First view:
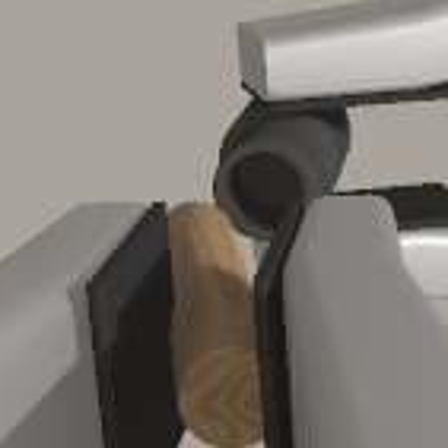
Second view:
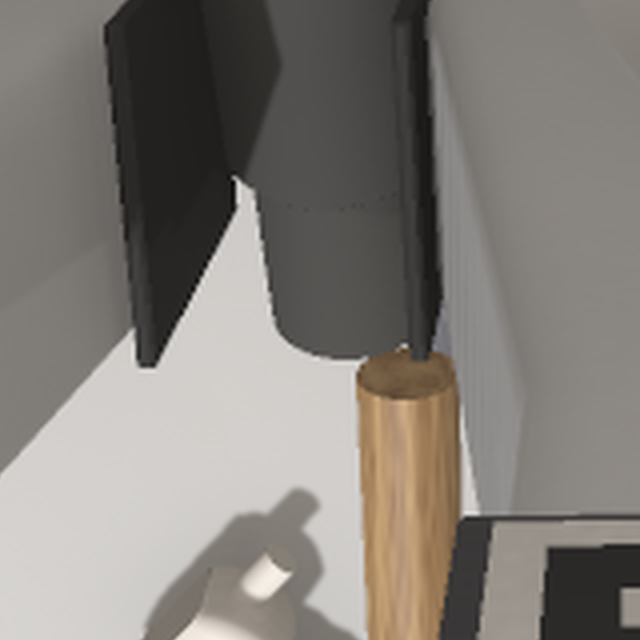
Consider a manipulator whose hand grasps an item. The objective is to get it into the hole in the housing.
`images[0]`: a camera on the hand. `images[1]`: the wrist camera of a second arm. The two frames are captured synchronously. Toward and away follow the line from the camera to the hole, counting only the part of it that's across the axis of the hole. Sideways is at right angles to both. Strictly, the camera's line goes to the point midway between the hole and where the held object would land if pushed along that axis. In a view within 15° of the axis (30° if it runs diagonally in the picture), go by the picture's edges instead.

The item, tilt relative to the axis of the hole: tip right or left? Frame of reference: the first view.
left
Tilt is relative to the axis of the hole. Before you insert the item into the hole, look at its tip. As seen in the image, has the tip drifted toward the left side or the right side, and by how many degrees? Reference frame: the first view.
The left side, 9 degrees
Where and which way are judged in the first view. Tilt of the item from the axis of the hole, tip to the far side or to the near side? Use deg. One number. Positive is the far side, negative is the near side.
+8
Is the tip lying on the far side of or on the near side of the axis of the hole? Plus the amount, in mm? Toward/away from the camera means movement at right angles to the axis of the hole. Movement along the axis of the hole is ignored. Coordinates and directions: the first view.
far side, 5.5 mm
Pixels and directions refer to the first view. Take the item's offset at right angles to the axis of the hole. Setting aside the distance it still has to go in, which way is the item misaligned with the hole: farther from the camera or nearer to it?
Farther
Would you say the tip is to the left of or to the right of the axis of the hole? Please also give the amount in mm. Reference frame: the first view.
left, 3.9 mm
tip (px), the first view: (195, 237)
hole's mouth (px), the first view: (264, 191)
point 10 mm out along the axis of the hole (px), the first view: (253, 211)
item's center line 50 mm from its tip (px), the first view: (223, 358)
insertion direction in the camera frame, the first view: [0.02, -0.34, 0.94]
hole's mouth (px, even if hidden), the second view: (356, 309)
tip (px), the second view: (407, 373)
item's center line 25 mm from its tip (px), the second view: (416, 631)
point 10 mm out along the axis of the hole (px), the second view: (368, 409)
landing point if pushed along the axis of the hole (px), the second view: (395, 255)
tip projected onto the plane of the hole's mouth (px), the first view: (212, 212)
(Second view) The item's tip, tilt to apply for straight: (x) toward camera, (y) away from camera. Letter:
x
